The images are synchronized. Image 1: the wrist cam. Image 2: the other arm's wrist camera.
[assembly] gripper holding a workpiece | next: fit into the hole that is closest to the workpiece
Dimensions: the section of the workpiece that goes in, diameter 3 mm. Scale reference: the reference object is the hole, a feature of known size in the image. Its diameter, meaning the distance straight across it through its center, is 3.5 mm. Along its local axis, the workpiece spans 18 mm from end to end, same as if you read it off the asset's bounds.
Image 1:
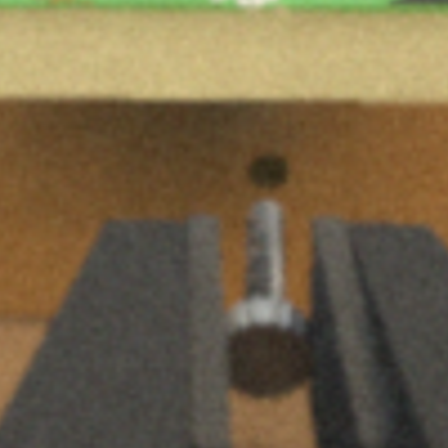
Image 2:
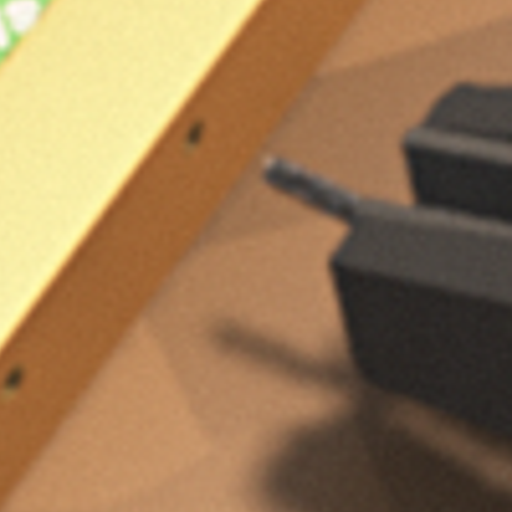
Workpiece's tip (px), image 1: [265, 216]
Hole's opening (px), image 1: [268, 171]
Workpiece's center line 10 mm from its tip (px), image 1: [265, 293]
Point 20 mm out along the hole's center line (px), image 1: [278, 313]
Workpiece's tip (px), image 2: [269, 169]
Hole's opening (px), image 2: [193, 138]
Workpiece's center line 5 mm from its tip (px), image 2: [319, 193]
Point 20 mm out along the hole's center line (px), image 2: [397, 222]
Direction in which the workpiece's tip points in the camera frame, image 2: [-0.84, -0.46, 0.30]
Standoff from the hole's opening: 7.9 mm
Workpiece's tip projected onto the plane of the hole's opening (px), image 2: [190, 137]
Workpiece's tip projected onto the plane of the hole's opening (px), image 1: [262, 164]
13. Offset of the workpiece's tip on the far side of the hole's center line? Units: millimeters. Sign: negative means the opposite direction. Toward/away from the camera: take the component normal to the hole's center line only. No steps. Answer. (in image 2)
-0.9
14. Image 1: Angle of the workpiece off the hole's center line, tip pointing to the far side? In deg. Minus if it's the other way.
-2
